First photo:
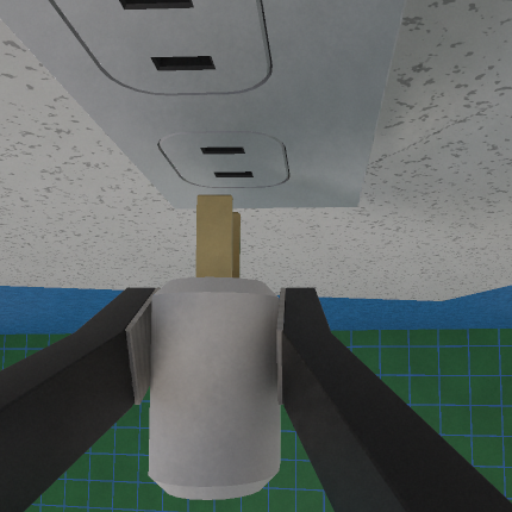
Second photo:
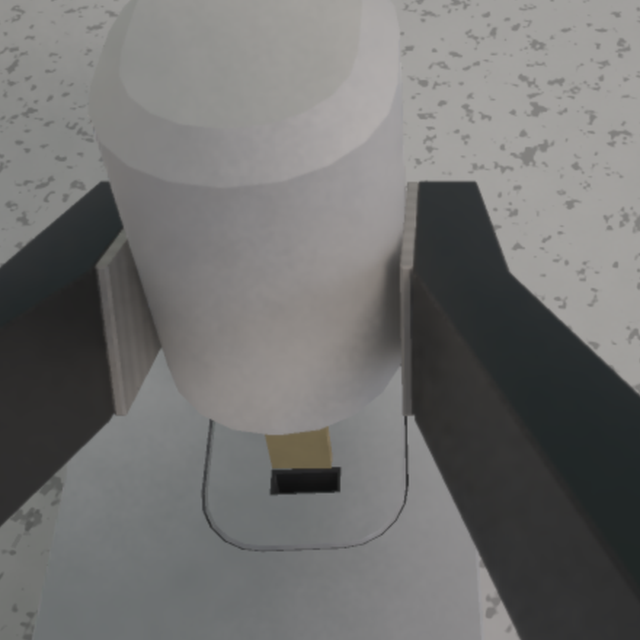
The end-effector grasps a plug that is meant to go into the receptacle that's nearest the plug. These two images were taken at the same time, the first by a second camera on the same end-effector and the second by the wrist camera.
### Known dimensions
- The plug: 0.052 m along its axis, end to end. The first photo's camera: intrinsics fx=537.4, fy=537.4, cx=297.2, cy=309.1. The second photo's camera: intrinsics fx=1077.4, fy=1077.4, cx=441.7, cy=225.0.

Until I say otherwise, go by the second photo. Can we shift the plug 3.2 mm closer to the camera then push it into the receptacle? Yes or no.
No. That move goes the wrong way. Swing the plug's back end 2 deg closer to the camera, pivoting on its tip. Turn it 2 deg counterclockwise, as seen from its back end. Shift the plug 3.2 mm farther from the camera. Then guide it straight in.
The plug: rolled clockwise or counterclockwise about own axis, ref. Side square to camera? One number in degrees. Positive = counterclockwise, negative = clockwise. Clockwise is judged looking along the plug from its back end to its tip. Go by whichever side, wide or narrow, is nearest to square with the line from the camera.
-13
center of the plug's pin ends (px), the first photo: (220, 204)
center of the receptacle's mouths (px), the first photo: (228, 163)
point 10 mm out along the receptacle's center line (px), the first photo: (227, 212)
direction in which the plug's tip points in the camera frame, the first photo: [0.00, -1.00, 0.07]
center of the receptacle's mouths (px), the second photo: (307, 432)
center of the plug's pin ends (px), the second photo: (307, 413)
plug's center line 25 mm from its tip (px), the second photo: (283, 265)
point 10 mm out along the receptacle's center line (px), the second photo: (299, 386)
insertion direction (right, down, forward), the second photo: [0.00, 0.65, 0.76]
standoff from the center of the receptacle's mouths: 9.3 mm
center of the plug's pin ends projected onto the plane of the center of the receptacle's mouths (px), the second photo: (315, 454)
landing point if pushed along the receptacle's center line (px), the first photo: (220, 157)
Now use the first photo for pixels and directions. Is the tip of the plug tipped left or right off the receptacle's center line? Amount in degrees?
0 deg
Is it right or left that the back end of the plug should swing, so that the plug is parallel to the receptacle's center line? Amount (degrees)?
0 deg
